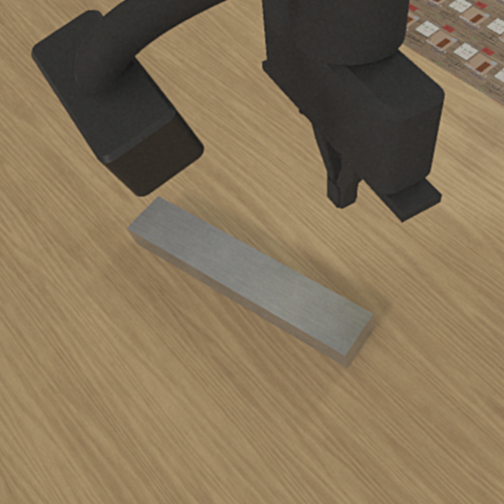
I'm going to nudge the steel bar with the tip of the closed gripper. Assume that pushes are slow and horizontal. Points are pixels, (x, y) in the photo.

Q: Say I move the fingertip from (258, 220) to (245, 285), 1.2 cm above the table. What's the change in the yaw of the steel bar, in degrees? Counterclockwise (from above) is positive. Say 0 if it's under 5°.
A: 0
